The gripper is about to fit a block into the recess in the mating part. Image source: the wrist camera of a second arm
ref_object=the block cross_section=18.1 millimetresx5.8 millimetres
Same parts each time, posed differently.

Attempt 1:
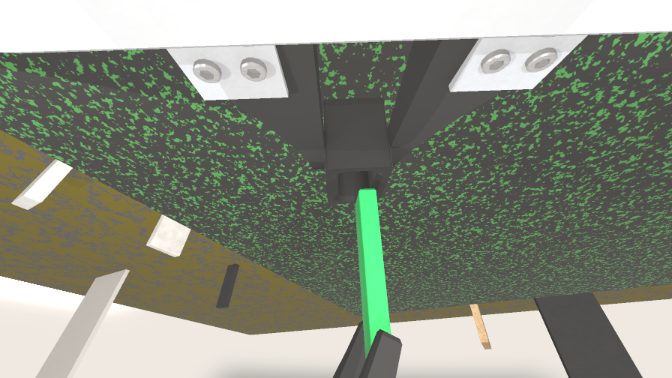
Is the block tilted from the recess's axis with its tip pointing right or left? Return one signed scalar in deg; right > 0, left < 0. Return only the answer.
0

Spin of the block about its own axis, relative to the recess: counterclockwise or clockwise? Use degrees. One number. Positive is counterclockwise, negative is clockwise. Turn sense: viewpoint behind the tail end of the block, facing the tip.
-1

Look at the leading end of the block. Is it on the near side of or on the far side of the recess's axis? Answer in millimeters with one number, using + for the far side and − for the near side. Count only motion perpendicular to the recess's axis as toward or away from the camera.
3

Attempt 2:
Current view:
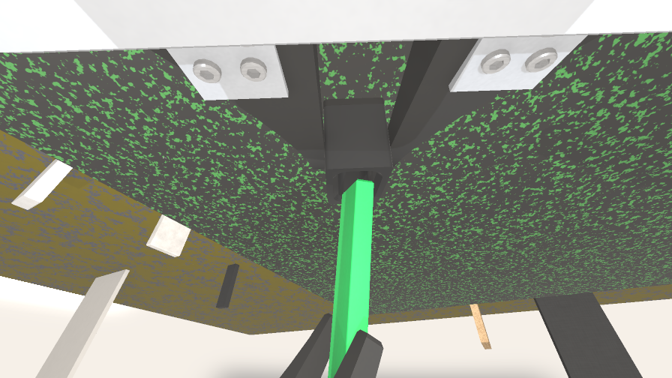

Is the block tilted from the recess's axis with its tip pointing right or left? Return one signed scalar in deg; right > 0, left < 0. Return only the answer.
7

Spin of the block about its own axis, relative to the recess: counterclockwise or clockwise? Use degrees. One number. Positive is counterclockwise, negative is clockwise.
-14

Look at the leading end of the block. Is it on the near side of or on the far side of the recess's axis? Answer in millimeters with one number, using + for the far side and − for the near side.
-4

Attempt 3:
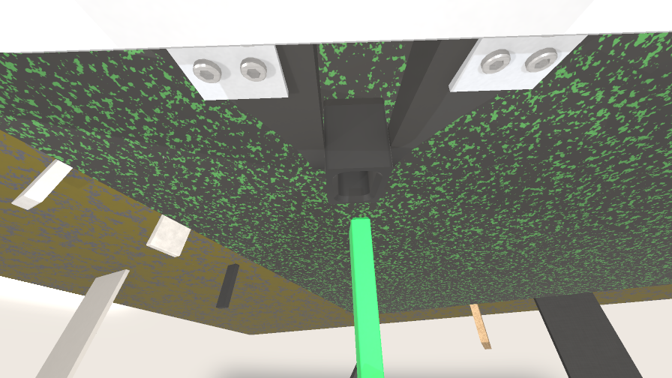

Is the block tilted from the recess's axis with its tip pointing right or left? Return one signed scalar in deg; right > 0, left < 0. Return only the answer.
0

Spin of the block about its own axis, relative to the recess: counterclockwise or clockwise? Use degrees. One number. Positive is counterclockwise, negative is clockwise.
0

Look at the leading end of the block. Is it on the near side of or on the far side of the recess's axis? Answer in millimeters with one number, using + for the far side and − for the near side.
0

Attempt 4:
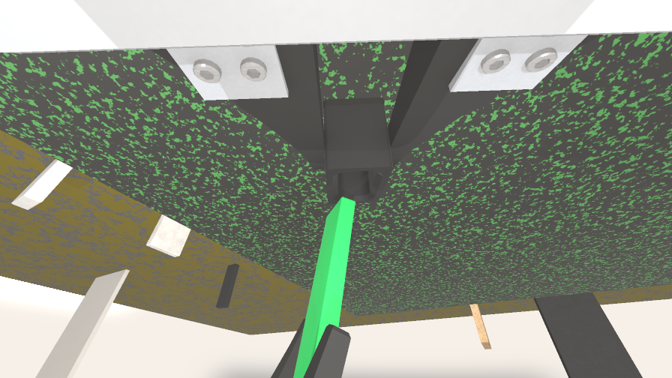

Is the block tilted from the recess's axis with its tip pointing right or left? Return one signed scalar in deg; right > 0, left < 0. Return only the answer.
10

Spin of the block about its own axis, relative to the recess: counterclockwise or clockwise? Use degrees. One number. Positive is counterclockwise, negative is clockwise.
-21

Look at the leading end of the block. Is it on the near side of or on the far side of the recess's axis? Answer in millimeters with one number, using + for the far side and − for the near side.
14

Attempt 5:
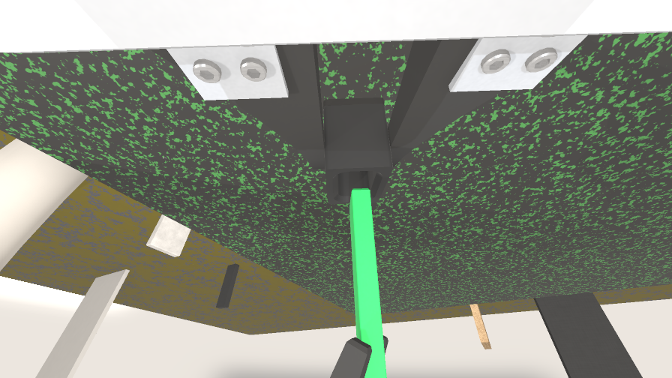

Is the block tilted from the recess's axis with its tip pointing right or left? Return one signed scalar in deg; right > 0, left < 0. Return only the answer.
0

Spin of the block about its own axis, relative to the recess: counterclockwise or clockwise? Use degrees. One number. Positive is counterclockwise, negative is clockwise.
0

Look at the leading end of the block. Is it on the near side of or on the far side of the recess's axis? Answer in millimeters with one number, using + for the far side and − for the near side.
-2

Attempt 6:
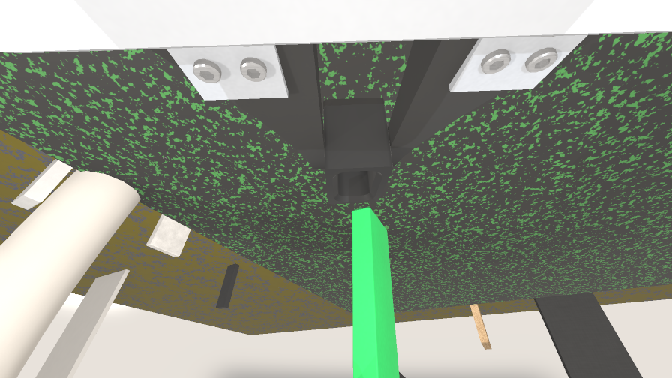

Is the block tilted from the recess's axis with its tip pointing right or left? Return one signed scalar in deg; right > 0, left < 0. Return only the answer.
3

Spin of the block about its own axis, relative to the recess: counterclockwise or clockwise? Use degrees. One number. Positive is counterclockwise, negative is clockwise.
25

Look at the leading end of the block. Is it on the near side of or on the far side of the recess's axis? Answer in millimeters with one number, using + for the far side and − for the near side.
-4
